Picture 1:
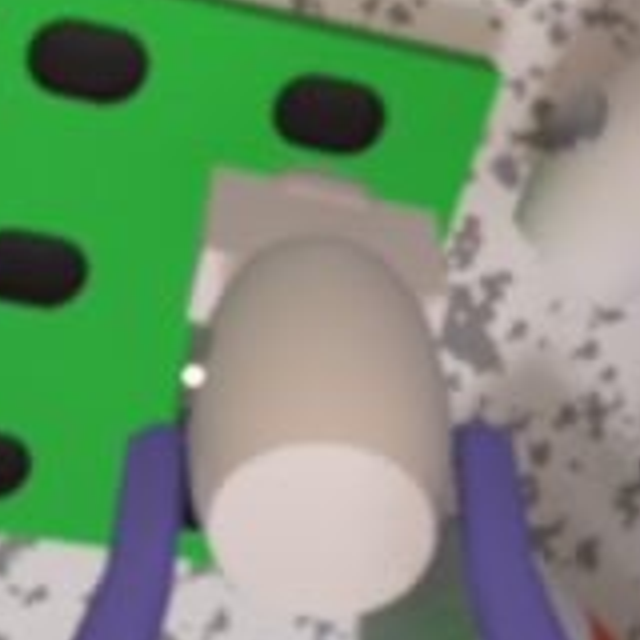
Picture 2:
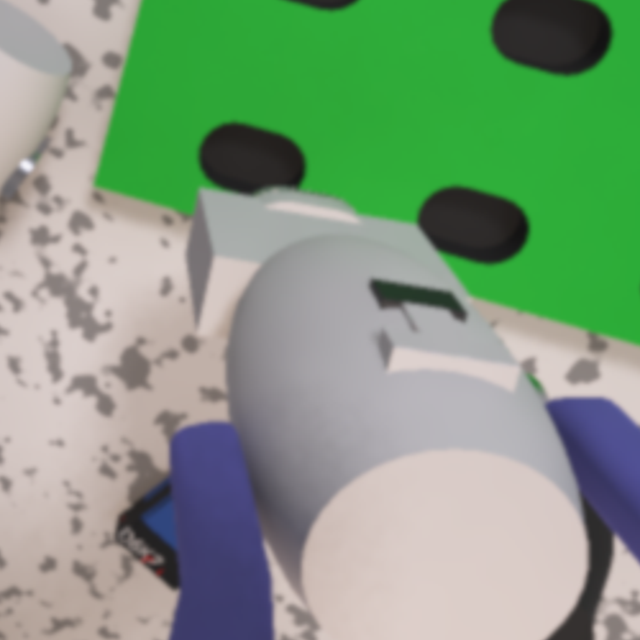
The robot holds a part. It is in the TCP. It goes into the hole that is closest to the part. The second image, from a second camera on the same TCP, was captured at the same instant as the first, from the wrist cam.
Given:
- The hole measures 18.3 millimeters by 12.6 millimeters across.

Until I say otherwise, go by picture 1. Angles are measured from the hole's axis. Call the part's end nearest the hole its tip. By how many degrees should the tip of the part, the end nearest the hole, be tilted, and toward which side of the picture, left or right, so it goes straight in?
9.2° to the left

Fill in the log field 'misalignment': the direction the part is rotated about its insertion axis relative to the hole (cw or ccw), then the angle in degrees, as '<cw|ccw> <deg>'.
ccw 3.7

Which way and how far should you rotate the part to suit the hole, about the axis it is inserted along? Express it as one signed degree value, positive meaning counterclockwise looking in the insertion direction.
-3.7°

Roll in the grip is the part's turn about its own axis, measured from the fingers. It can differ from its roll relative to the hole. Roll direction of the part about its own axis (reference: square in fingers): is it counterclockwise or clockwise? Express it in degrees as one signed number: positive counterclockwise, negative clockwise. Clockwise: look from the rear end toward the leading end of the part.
-13.7

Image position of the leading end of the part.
(316, 198)

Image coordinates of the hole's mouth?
(329, 115)

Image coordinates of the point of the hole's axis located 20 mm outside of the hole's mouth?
(354, 173)

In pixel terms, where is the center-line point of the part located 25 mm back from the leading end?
(317, 304)

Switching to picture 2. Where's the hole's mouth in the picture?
(251, 162)

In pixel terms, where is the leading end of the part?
(292, 221)

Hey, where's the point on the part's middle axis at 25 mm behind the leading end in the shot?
(332, 312)

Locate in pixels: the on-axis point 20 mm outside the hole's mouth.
(249, 215)

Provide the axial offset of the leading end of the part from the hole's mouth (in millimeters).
24 mm

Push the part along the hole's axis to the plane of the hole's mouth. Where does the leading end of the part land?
(288, 155)

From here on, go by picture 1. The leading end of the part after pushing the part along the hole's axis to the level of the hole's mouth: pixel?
(290, 125)
